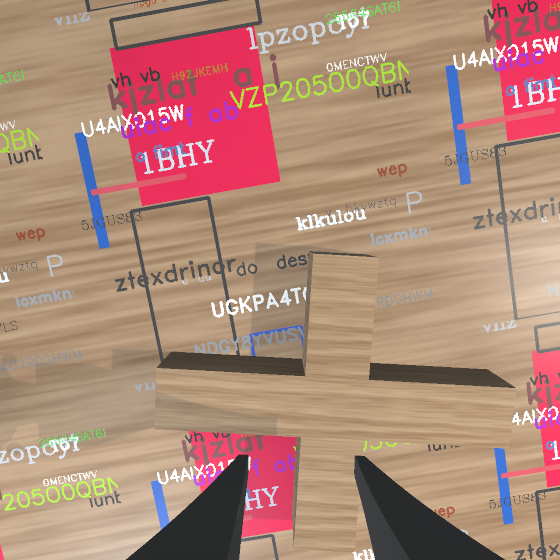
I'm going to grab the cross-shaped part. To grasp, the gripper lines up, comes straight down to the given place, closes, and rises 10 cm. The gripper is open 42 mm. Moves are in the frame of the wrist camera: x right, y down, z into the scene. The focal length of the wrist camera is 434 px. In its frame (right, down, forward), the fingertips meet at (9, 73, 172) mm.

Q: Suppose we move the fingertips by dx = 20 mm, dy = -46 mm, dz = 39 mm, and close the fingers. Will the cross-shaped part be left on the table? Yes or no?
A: No

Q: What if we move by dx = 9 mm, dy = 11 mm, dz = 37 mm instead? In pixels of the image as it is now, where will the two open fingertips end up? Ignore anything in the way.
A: (272, 453) and (359, 454)

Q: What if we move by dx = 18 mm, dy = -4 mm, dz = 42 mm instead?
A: (291, 418) and (376, 419)

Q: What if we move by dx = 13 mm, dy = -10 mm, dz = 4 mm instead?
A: (281, 435) and (385, 436)
